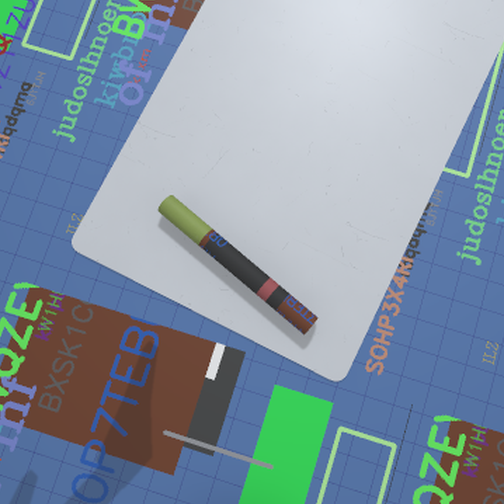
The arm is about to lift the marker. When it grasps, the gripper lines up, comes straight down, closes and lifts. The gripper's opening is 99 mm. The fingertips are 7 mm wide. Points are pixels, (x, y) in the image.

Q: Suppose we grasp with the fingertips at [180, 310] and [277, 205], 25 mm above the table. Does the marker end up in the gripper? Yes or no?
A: No
